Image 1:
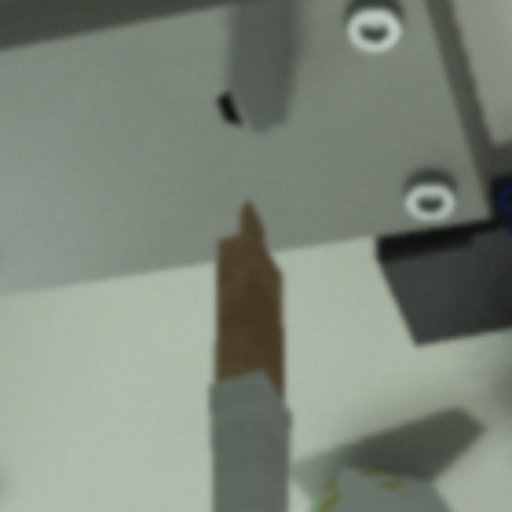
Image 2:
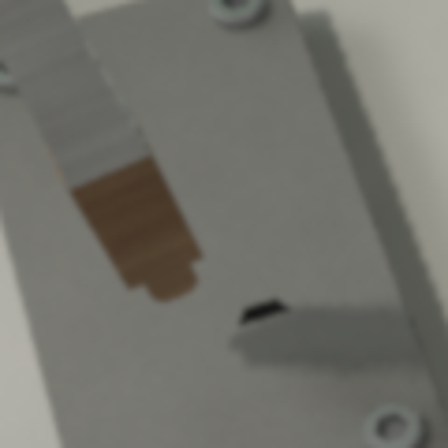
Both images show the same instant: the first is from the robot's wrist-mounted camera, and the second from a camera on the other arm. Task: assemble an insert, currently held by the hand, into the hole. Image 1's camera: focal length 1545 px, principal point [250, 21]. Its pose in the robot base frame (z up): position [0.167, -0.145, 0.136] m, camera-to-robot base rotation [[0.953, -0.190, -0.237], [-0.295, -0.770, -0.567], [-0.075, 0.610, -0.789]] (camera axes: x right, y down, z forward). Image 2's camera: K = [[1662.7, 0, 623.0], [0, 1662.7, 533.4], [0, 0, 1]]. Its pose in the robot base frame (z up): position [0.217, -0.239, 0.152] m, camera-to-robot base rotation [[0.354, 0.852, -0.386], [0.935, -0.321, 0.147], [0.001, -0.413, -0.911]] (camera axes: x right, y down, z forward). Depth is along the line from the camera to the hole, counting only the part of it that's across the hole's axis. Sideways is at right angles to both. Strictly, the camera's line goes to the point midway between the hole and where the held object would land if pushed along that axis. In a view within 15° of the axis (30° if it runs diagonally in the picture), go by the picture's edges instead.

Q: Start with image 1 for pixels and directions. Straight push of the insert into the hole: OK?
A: No. Tilt the insert's tail end 4° left, pivoting on its leading end. Twist it 7° clockwise, as seen from its tail end. Shift the insert 3 mm left and 6 mm toward the camera. Then guide it straight in.
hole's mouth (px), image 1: [228, 109]
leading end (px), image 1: [250, 207]
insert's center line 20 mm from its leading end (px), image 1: [250, 366]
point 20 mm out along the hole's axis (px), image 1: [209, 251]
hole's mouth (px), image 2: [262, 310]
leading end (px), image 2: [178, 294]
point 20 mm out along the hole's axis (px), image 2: [216, 184]
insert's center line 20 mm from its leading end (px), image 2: [112, 172]
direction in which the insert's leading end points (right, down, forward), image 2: [0.01, 0.34, 0.94]
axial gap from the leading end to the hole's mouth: 8 mm
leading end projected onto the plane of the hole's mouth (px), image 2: [199, 339]
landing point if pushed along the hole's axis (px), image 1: [256, 153]
